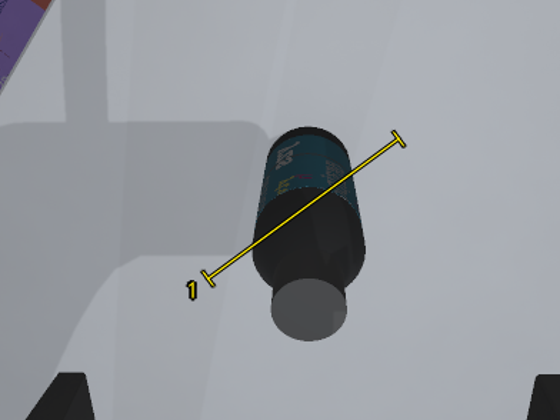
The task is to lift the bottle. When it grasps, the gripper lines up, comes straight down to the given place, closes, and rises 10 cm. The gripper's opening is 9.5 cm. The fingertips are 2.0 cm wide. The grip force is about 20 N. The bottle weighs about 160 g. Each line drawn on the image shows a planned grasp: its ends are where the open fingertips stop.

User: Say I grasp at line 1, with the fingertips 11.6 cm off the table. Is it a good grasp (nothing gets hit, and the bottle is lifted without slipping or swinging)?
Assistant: No.
